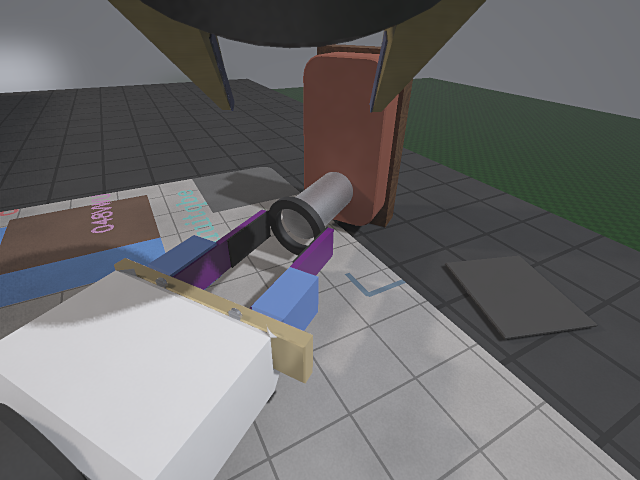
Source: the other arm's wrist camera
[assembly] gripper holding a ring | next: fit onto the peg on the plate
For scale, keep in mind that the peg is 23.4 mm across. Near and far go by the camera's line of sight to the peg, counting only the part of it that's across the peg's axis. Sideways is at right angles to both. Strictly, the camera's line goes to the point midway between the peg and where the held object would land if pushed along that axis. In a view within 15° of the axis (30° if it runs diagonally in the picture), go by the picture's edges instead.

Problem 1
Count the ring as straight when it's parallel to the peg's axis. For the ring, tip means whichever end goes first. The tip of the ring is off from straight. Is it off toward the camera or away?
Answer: toward
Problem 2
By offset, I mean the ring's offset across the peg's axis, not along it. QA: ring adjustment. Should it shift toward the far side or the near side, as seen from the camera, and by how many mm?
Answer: Far side, 4 mm
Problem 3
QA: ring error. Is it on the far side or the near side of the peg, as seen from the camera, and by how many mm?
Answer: Near side, 4 mm
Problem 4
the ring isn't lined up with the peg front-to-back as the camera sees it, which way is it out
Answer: forward, toward the camera
